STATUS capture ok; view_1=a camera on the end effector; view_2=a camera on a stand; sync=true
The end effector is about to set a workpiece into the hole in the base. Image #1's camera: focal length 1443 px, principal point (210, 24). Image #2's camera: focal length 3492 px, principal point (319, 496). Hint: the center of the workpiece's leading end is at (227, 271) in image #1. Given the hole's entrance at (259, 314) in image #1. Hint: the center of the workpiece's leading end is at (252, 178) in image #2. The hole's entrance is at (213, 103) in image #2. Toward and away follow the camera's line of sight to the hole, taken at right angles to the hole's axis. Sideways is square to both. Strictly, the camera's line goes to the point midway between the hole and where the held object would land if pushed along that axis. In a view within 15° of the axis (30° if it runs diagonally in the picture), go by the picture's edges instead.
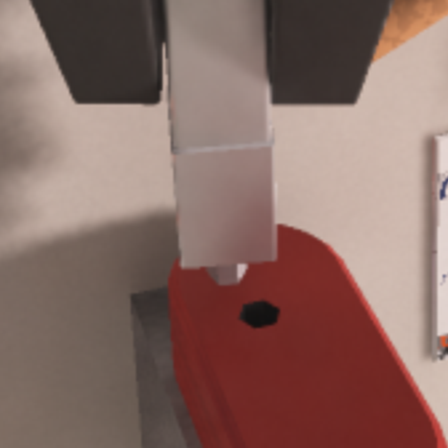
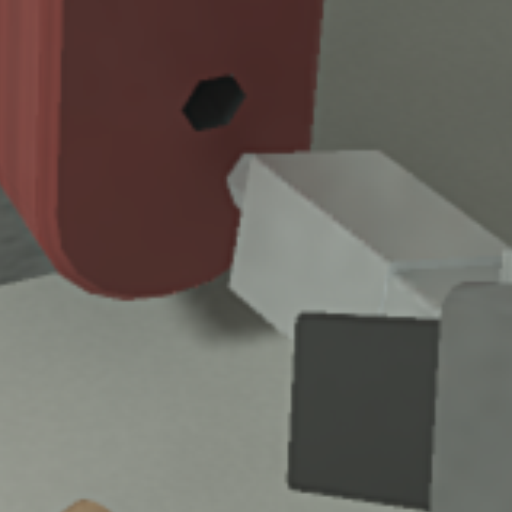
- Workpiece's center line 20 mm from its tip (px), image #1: (220, 146)
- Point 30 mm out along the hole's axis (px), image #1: (254, 78)
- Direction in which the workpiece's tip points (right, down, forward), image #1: [0.04, 0.74, 0.67]
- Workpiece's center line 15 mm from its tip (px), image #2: (364, 267)
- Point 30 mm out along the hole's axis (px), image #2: (415, 374)
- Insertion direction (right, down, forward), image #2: [-0.43, -0.62, 0.65]
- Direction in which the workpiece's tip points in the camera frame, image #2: [-0.49, -0.45, 0.75]
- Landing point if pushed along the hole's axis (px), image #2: (237, 157)
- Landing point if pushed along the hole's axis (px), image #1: (227, 289)

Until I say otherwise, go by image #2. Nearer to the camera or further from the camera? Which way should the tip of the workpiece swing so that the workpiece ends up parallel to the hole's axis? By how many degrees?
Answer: 7.8° nearer

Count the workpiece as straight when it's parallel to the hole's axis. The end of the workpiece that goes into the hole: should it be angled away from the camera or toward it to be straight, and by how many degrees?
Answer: Toward the camera, 7.8°

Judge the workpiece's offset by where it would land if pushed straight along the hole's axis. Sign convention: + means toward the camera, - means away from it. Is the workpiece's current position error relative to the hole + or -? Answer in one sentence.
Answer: The error is -.

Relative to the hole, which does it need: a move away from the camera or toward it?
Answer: toward

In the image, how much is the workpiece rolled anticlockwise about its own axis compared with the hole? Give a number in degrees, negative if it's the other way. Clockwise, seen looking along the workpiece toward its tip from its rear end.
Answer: -12.4

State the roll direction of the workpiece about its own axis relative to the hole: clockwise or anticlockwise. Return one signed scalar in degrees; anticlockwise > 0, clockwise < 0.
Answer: -12.4

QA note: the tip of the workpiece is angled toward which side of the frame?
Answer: Left

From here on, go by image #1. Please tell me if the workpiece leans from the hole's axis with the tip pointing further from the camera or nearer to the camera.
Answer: Further
